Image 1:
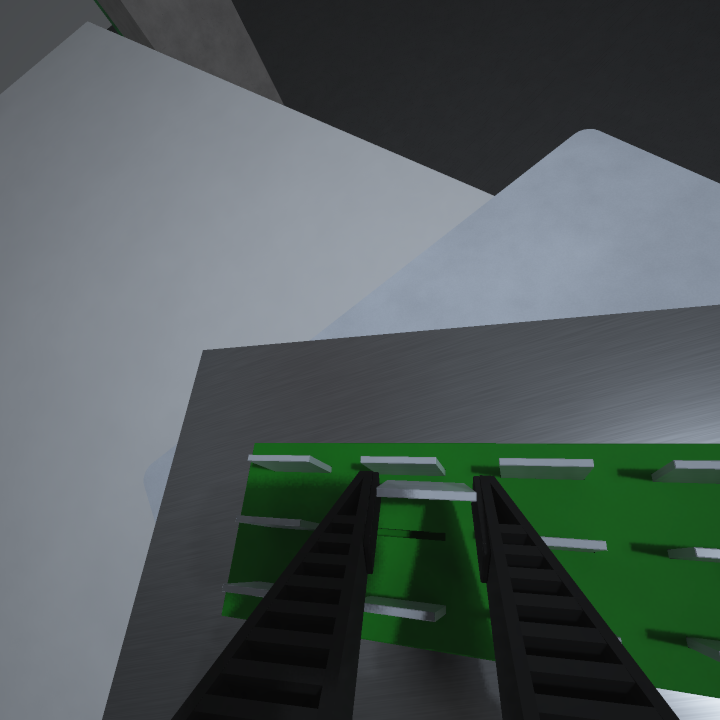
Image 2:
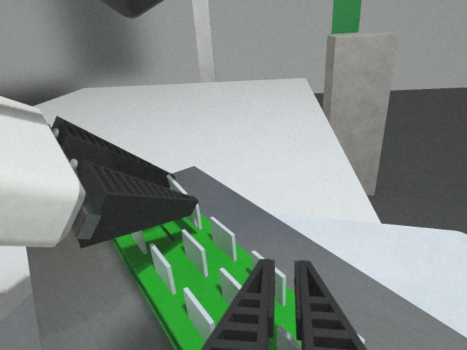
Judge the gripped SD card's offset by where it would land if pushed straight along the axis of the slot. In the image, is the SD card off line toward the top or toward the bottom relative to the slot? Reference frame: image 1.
Toward the top
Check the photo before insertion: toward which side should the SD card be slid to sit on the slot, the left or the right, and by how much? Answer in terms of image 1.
The left, 8 mm
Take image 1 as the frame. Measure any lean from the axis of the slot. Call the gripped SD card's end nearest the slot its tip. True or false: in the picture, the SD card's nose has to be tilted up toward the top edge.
False
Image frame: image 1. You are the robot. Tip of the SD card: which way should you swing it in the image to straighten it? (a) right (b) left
a
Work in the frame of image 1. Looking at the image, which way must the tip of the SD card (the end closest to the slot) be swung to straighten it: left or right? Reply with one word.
right
